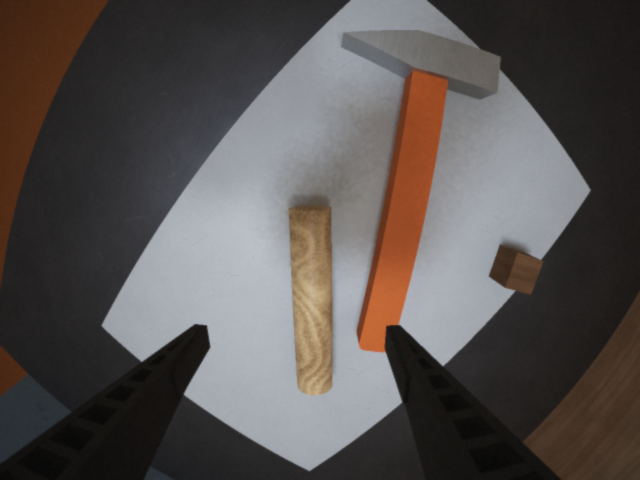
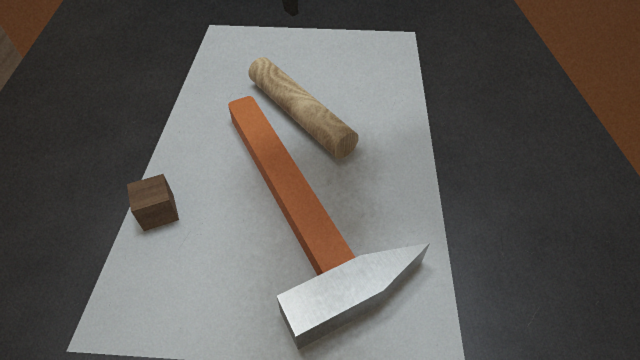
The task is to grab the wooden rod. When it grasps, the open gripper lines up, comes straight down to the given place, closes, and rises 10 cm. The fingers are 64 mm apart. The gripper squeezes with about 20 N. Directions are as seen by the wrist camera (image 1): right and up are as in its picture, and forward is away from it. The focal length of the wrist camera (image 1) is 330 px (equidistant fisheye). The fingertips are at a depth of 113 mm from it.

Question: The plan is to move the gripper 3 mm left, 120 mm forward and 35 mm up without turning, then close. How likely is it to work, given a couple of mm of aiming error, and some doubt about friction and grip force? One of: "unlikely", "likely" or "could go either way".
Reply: could go either way

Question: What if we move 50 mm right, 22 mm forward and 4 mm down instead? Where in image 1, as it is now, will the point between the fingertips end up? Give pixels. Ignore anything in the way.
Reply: [416, 331]

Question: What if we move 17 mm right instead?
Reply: [344, 339]

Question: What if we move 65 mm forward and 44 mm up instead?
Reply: [303, 222]

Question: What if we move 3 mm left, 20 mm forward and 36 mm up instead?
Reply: [291, 236]
